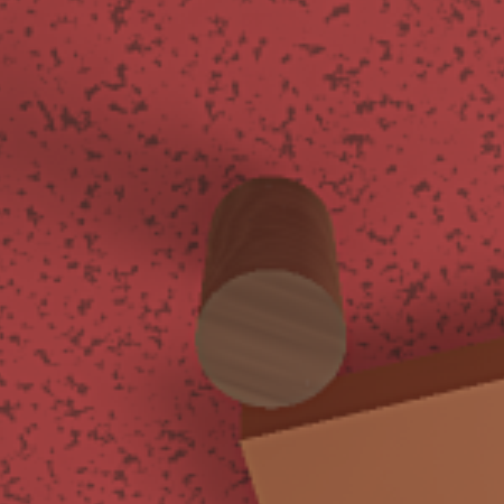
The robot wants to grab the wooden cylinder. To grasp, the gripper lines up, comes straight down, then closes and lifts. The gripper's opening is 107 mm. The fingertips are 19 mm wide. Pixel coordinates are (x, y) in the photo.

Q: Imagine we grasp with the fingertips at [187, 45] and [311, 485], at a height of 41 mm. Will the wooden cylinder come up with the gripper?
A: Yes
